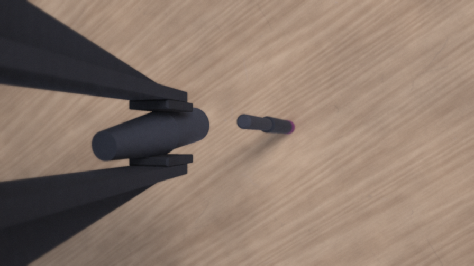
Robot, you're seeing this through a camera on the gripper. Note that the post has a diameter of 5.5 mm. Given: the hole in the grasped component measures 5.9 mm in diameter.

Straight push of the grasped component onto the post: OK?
Not yet. Tilt the grasped component's tail end 8° up in the image and 2° toward the camera, pivoting on its leading end. Shift the grasped component 2.6 mm up in the image and 7.9 mm toward the camera. Then push it straight on.
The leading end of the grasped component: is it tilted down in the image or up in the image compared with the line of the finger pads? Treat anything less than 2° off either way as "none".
up
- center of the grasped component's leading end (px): (194, 124)
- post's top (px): (243, 121)
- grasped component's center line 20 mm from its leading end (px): (159, 132)
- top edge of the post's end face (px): (243, 116)
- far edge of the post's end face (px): (238, 120)
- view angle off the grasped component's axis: 28°
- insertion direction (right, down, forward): [0.31, 0.01, 0.95]
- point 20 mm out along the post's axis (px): (224, 119)
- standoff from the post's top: 24.1 mm
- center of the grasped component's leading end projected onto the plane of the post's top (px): (221, 126)
